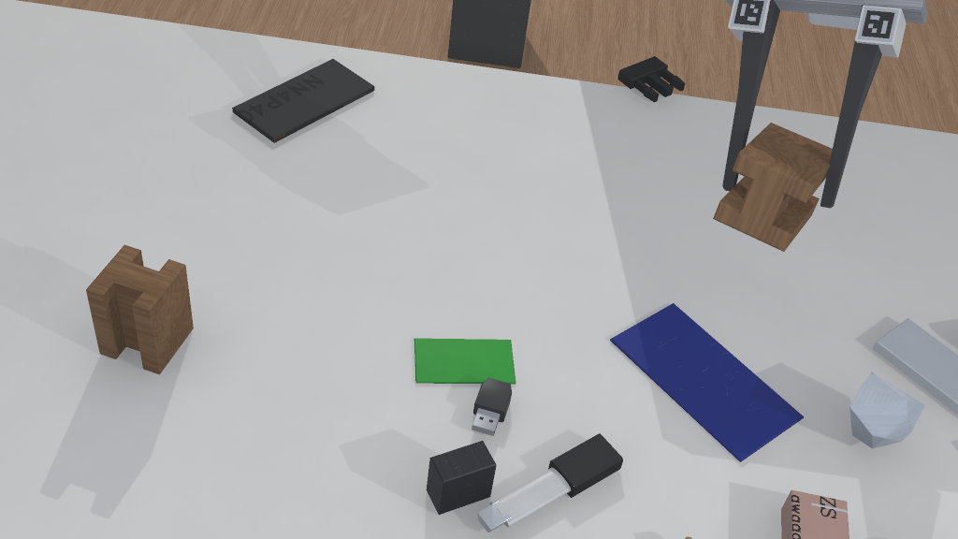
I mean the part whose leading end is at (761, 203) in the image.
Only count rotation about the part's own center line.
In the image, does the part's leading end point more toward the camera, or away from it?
Toward

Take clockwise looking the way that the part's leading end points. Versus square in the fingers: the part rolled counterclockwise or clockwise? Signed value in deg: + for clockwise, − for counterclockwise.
-16
